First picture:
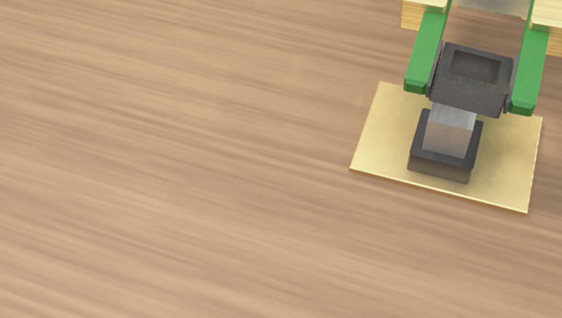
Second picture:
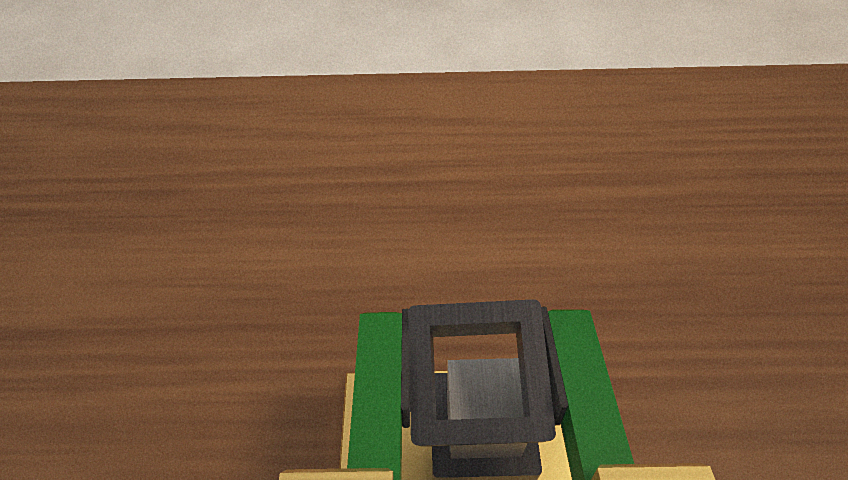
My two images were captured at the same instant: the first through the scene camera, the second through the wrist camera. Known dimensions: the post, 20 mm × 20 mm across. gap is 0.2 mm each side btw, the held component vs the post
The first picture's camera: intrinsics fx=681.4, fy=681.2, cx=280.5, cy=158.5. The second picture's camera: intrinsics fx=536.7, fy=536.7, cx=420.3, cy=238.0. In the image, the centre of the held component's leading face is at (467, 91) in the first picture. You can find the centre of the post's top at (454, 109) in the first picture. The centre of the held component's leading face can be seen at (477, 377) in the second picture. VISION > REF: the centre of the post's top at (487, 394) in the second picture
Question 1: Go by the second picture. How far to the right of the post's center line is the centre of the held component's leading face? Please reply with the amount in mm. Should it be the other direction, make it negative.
-3.3
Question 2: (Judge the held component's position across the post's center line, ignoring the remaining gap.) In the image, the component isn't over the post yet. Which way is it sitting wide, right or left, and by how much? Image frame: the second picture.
Left, 3.3 mm
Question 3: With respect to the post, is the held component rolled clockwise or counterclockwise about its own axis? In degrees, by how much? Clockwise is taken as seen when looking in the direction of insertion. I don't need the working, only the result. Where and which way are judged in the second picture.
0.0 degrees
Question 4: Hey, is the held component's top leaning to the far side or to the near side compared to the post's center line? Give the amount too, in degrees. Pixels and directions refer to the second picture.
near side, 14.9 degrees
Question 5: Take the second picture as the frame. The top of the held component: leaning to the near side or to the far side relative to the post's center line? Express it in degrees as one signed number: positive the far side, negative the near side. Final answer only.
-14.9
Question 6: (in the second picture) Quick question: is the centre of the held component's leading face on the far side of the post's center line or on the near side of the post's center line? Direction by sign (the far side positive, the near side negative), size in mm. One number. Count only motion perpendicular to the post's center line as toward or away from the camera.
-1.1
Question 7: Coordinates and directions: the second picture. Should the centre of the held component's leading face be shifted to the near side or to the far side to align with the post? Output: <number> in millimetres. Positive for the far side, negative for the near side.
1.1
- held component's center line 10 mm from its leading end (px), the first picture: (473, 72)
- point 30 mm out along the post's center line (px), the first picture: (466, 62)
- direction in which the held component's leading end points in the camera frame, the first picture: [-0.10, 0.75, 0.65]
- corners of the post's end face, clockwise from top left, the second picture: (447, 360), (521, 358), (531, 433), (451, 435)
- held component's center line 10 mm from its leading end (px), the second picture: (477, 371)
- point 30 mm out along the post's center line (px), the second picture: (497, 344)
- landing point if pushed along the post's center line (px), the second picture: (474, 396)
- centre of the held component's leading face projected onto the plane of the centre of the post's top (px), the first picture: (462, 110)
